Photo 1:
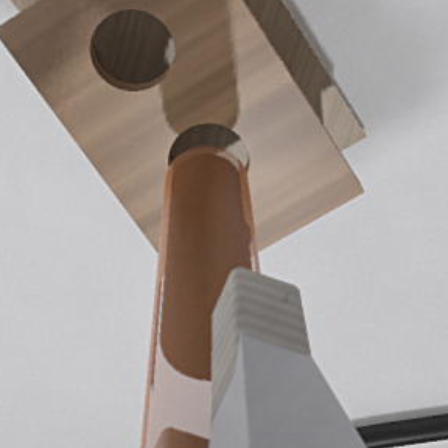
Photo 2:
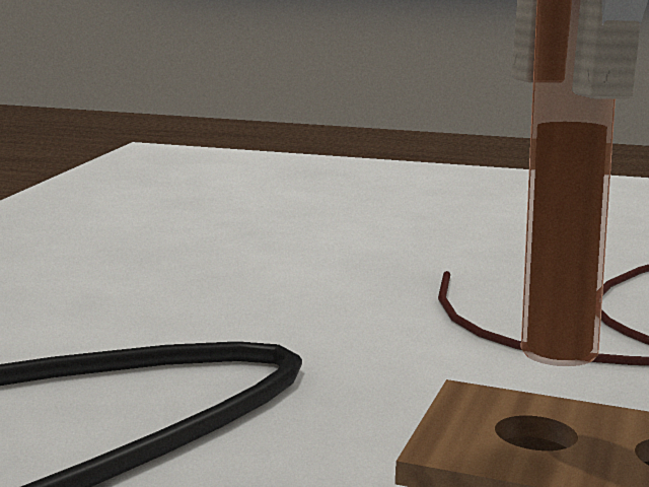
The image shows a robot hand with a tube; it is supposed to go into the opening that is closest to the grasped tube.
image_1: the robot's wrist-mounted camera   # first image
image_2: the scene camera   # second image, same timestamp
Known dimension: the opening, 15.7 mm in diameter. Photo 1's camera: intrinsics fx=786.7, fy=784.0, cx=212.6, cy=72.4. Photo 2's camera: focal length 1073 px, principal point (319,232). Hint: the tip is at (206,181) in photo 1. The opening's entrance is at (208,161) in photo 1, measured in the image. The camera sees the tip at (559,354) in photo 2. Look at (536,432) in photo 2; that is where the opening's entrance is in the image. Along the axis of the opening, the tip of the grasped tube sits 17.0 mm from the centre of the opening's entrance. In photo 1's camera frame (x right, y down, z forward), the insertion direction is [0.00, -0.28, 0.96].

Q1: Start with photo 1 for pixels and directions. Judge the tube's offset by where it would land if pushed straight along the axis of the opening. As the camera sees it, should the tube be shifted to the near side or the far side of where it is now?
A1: the far side

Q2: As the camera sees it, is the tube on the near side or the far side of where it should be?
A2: the near side

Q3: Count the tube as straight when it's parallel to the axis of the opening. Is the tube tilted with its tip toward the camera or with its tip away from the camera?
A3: It's tilted 2° with its tip toward the camera.

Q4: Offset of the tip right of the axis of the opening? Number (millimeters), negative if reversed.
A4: -0.3

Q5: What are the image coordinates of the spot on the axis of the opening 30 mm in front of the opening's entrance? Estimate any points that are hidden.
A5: (207,236)

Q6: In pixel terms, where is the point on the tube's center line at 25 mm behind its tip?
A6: (208,260)

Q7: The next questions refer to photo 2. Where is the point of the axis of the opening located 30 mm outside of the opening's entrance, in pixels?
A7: (549,282)

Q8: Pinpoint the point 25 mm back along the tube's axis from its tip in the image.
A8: (566,222)

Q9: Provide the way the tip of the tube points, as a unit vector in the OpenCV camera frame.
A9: [0.00, 0.97, 0.24]

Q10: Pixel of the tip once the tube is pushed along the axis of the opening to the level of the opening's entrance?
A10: (551,438)

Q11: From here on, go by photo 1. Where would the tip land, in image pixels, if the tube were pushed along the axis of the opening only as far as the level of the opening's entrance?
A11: (207,144)
